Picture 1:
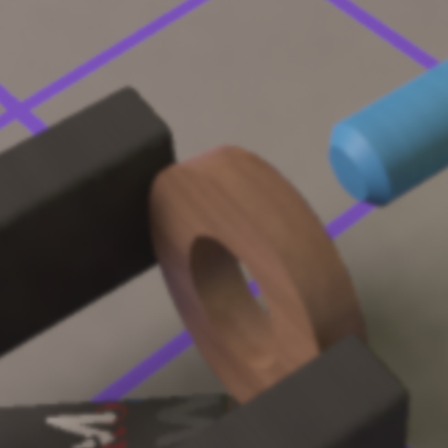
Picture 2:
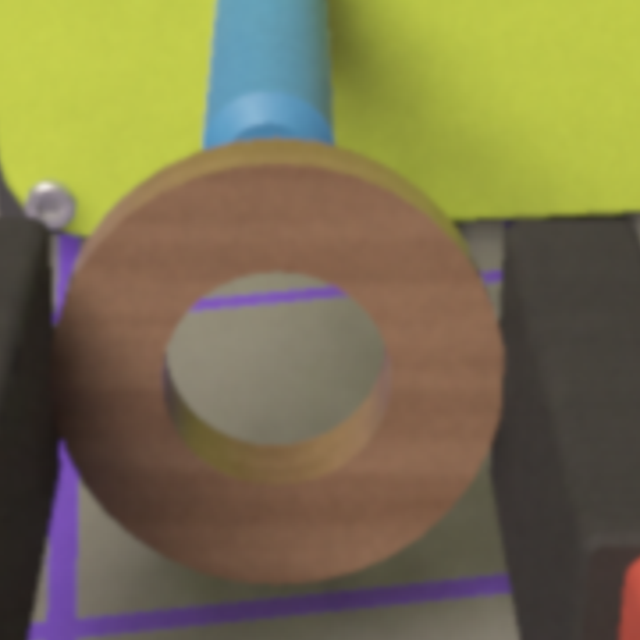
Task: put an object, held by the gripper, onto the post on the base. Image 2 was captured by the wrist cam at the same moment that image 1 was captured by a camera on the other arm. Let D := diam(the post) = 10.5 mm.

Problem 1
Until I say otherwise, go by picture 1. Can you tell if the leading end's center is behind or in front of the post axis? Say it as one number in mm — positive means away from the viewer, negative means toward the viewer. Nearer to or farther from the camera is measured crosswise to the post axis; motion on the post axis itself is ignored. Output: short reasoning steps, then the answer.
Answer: Picture 1: leading end at (278, 277), post at (347, 173)
Picture 2: leading end at (275, 344), post at (268, 163)
Let g be the gap along the axis, d the offset away from picture 1's camera, and s the offset downward in picture 1
s ≈ 5.8 mm
In picture 1 it looks 12.5 mm out along the axis: 0.92 g + 0.38 d - 0.01 s = 12.5
In picture 2 it looks 13.4 mm out along the axis: 0.43 g + 0.78 d + 0.46 s = 13.4
Solving: g = 10.3 mm, d = 8.1 mm
Final answer: 8.1

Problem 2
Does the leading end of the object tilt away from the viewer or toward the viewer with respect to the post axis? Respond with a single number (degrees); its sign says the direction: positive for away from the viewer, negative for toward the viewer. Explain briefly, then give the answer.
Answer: If it were straight, the object would be seen about 72° from end-on
It's seen about 65° from end-on
Its back end leans 72 - 65 = 7° toward the viewer, so its leading end points away from the viewer
Final answer: 7

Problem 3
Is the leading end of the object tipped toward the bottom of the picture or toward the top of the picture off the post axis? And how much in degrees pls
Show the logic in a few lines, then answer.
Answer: Leading end at (278, 277)
10 mm back along its center line: (203, 317)
If it were straight, that would be at (203, 323)
The difference has a component of 5.1 px toward the top of the picture
At about 9.25 px/mm, that's 5.1 / 9.25 = 0.6 mm
Its back end leans asin(0.6 / 10) = 3° that way, so its leading end points toward the bottom of the picture
Final answer: 3° down
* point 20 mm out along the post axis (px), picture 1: (193, 265)
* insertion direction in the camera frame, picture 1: [0.80, -0.48, 0.36]
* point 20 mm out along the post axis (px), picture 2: (266, 291)
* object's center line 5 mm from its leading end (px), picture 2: (276, 372)
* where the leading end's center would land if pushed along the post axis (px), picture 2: (275, 277)
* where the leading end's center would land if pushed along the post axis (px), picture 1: (350, 232)

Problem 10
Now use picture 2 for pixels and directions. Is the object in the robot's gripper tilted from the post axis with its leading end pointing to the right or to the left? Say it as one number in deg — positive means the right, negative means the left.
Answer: -1

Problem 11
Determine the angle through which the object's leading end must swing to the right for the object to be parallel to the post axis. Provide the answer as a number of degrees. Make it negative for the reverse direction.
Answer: 1
